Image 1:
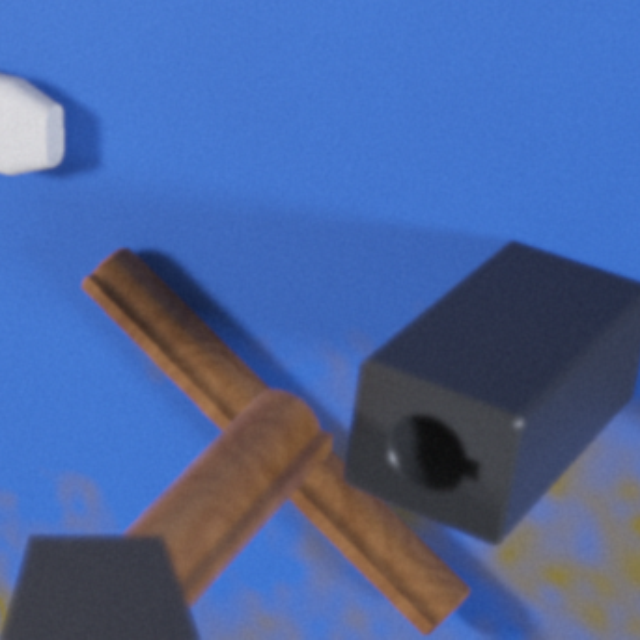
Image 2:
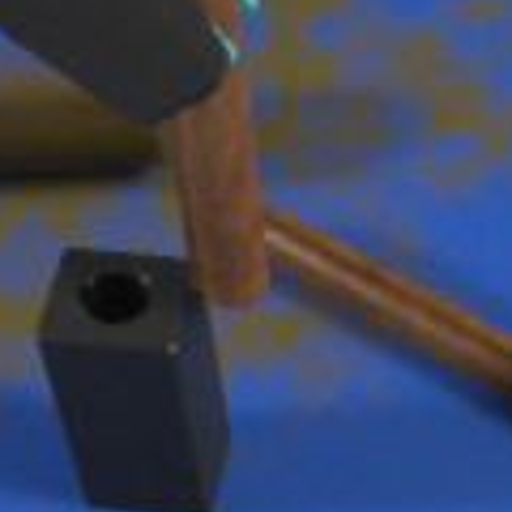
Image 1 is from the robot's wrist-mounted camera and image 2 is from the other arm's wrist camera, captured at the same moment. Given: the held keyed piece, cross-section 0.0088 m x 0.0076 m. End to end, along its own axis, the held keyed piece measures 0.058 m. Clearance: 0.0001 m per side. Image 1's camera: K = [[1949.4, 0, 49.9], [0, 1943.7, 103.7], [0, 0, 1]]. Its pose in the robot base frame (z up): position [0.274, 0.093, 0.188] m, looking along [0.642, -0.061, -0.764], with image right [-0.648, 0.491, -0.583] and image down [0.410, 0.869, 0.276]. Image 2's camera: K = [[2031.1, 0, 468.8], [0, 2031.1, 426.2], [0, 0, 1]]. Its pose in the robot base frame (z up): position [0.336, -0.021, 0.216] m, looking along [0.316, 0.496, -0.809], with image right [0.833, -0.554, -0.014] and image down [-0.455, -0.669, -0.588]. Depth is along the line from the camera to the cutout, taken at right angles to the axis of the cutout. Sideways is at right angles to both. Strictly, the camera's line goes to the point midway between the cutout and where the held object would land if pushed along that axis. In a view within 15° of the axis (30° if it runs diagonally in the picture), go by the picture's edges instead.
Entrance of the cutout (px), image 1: x=428, y=453
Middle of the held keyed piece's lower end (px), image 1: x=288, y=420
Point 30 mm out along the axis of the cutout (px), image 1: x=270, y=603
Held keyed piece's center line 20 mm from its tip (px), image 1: x=181, y=534
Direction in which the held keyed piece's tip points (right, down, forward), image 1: [0.57, -0.40, 0.72]
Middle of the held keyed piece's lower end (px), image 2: x=237, y=290
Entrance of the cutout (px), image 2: x=117, y=296
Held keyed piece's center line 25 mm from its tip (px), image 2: x=214, y=116
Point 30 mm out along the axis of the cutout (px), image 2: x=73, y=112
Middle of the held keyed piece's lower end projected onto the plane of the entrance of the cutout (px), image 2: x=238, y=299
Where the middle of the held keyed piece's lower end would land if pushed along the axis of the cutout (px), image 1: x=296, y=414

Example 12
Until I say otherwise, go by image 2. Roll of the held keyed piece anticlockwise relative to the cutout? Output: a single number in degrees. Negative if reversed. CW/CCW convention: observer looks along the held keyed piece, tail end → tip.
-1

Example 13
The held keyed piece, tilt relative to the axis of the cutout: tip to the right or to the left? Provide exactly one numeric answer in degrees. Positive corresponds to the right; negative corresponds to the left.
-2

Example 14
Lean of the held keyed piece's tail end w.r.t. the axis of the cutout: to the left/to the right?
Right

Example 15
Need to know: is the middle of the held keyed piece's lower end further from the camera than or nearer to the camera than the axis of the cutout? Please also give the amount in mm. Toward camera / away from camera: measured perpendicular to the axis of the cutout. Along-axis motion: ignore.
Nearer, 3.8 mm

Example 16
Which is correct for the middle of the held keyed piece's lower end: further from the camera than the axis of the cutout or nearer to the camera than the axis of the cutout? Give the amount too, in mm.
Nearer, 3.8 mm

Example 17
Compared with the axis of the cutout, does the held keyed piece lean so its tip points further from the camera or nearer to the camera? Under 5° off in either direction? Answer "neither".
Nearer

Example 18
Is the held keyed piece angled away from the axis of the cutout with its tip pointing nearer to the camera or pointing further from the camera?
Nearer

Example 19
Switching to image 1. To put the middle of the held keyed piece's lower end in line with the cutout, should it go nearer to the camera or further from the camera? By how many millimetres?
Nearer, 8.9 mm
